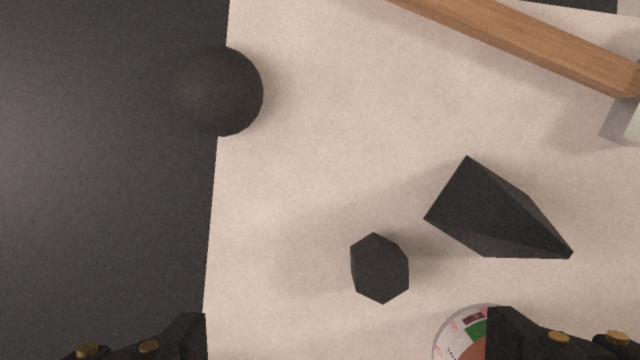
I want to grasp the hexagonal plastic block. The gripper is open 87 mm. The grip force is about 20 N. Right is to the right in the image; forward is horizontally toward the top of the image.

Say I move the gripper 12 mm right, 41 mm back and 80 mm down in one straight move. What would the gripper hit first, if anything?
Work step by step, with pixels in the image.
Path of the gripper's tip: (347, 339) to (354, 326)
Height above the table: 140 mm to 60 mm
Nothing is in the way.
Answer: Nothing

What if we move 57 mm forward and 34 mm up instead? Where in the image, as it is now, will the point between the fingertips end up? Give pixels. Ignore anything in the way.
(366, 170)

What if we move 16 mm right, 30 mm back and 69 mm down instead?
(365, 317)
